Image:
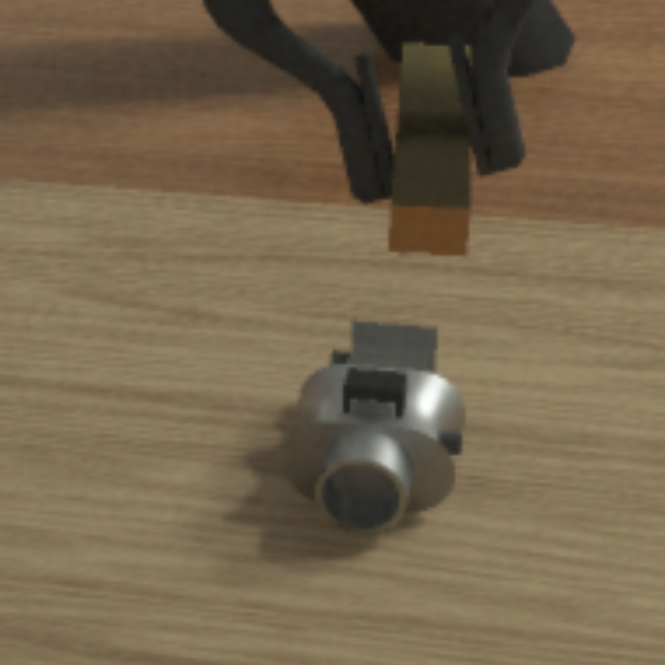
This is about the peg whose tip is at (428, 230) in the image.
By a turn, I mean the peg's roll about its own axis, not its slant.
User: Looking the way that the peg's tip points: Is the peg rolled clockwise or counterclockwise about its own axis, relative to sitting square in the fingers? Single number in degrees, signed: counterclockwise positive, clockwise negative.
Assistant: 18.3
